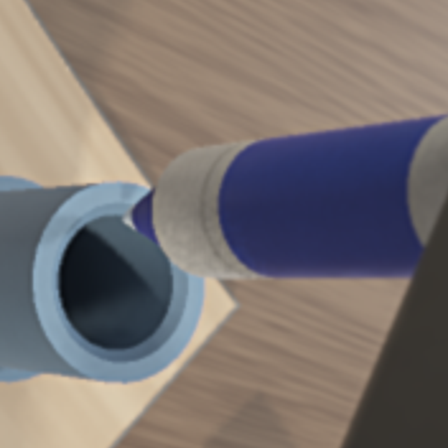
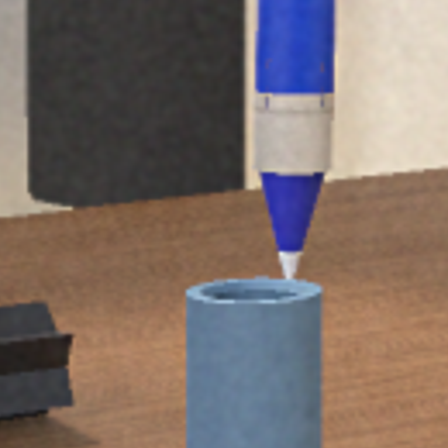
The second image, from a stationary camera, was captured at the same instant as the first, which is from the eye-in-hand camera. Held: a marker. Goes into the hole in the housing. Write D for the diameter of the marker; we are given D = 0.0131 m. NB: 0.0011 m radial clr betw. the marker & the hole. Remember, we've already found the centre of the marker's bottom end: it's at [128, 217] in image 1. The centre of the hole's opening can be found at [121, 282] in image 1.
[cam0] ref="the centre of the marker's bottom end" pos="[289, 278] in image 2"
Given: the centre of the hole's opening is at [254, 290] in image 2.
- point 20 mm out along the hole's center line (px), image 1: [216, 284]
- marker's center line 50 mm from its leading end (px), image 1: [399, 199]
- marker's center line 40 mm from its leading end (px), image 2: [295, 36]
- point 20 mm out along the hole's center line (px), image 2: [253, 171]
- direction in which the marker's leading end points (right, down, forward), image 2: [-0.03, 1.00, 0.02]
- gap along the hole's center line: 2.7 mm
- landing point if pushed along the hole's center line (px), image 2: [289, 294]
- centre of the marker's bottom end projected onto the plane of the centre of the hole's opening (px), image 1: [116, 218]
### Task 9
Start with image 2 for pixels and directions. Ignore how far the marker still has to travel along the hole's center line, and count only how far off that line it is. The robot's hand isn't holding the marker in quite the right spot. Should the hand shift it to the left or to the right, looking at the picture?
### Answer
It should shift it to the left.
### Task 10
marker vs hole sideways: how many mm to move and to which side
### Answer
5.8 mm, left
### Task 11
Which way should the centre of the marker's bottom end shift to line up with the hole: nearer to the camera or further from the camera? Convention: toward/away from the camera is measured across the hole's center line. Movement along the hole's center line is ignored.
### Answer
further
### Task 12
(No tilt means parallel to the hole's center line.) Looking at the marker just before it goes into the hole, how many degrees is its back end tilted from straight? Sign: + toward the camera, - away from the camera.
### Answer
-2°
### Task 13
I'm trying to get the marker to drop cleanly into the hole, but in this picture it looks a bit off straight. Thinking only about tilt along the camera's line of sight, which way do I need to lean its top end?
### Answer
Toward the camera
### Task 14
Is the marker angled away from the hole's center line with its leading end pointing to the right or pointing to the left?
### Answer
left
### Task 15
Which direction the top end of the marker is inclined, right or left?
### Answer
It is inclined to the right.
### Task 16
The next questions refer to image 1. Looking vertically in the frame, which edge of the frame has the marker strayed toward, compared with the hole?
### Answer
The top edge
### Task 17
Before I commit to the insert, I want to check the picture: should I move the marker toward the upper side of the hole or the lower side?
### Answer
Move it toward the lower side in the picture.
